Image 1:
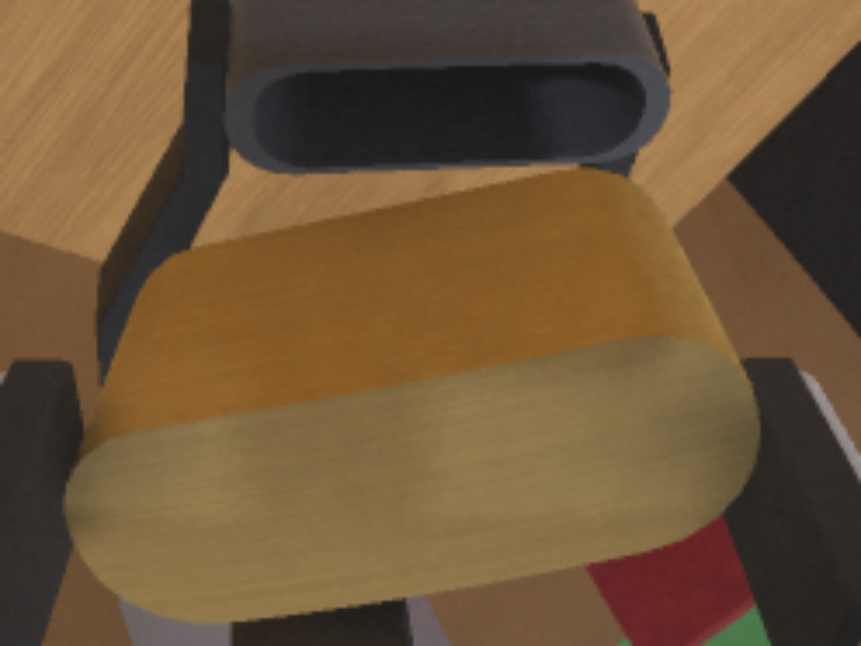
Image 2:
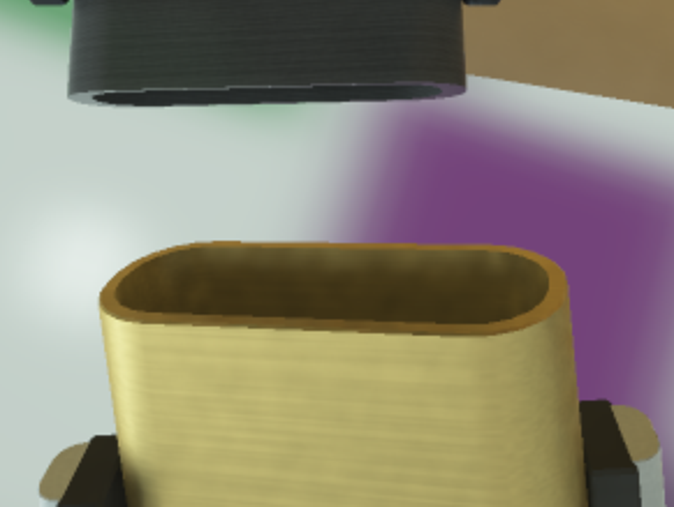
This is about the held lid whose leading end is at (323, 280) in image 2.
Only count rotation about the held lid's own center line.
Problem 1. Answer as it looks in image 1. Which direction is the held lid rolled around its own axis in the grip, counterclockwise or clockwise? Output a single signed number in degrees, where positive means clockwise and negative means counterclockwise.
-13
